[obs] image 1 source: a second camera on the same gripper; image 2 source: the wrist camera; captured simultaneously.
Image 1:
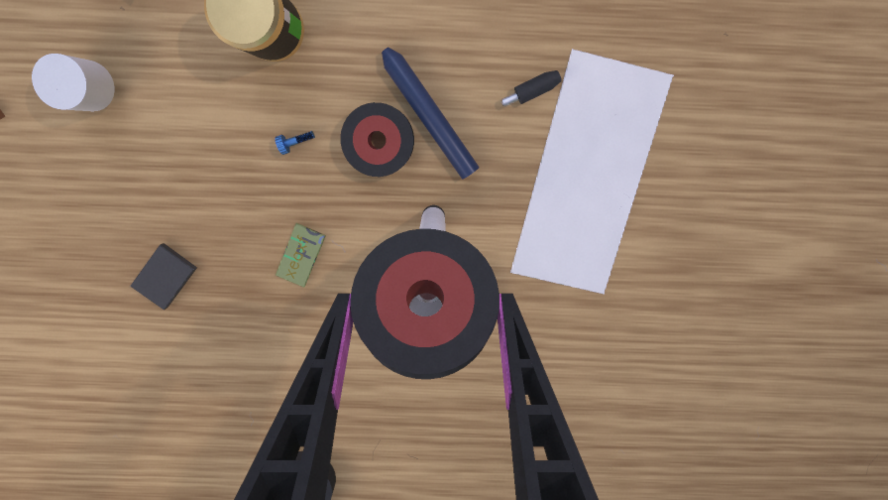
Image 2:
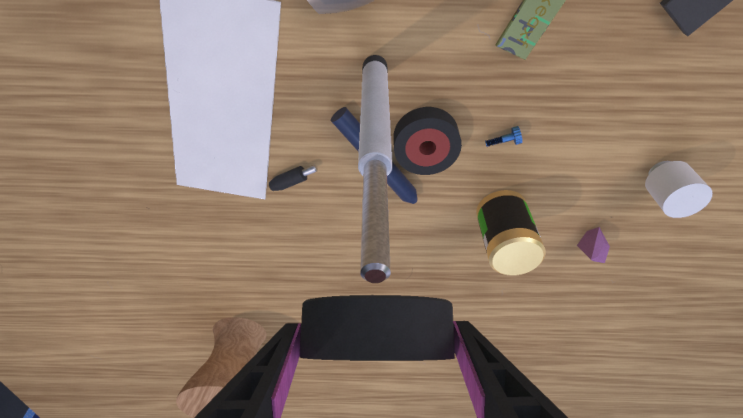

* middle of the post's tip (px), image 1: (428, 290)
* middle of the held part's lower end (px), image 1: (426, 309)
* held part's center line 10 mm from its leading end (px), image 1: (425, 302)
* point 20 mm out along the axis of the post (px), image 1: (427, 309)
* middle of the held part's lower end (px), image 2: (377, 302)
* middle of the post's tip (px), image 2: (375, 276)
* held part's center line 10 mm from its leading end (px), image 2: (377, 337)
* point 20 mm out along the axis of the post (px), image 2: (375, 329)
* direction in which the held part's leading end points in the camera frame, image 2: [0.00, -0.96, 0.29]
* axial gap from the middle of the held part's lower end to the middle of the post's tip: 12.4 mm
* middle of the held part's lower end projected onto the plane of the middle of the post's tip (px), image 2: (377, 270)
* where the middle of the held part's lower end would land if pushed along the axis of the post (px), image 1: (426, 298)
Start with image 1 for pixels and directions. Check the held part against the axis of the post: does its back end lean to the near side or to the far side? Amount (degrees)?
32° to the near side
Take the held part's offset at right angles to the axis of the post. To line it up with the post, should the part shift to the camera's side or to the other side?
the camera's side
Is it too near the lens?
No
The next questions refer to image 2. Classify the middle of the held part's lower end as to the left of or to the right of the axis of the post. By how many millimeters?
0.5 mm right
